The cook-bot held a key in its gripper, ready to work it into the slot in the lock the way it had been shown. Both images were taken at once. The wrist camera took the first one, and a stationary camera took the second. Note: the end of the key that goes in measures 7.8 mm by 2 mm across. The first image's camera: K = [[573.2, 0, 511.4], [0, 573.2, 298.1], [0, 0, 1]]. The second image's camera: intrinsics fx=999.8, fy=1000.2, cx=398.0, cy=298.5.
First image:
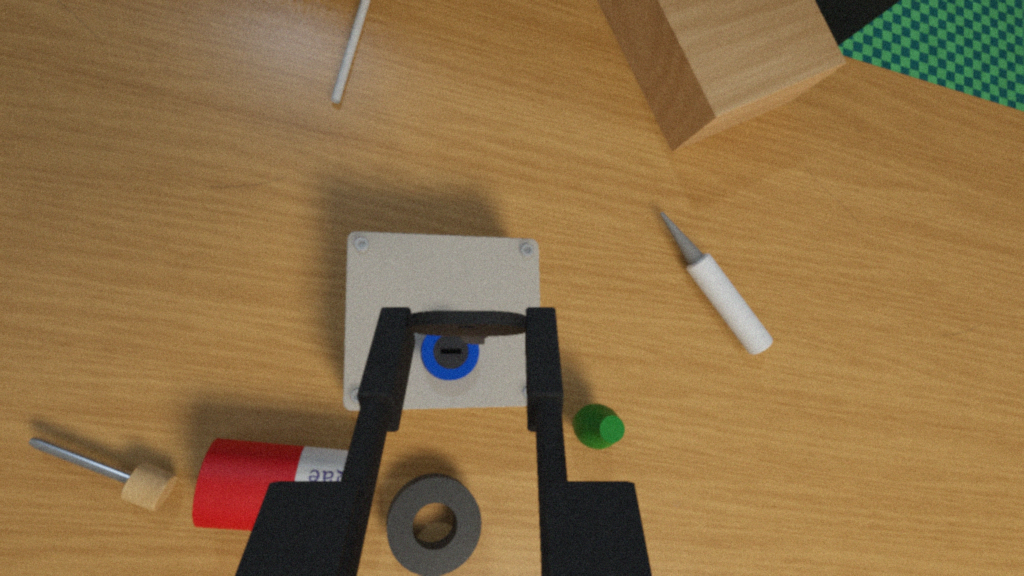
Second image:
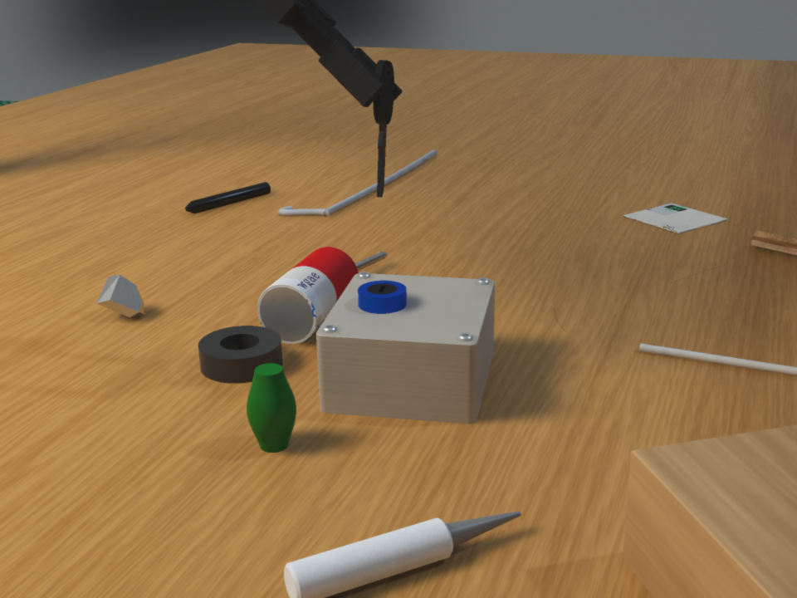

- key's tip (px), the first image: x=479, y=341
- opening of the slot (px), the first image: x=451, y=351
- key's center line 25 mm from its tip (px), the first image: x=474, y=333
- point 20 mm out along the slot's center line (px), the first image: x=458, y=348
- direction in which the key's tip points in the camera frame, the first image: [0.00, 0.16, 0.99]
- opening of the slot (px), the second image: x=382, y=288
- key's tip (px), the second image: x=379, y=197
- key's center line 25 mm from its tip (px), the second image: x=382, y=139
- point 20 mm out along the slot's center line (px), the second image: x=381, y=247
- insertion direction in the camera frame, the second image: [0.02, 0.93, 0.37]
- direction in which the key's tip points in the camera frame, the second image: [-0.05, 0.99, 0.16]
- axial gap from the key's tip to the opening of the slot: 44.4 mm
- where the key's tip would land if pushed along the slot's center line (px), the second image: x=381, y=291
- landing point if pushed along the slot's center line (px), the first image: x=459, y=349
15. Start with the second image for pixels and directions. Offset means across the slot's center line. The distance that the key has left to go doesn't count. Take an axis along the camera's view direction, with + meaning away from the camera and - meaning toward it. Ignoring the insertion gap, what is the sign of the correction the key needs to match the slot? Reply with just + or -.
+
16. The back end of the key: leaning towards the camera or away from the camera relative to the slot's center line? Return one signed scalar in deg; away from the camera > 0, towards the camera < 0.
13
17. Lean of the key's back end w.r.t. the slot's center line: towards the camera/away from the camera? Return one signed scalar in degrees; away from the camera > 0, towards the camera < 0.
13
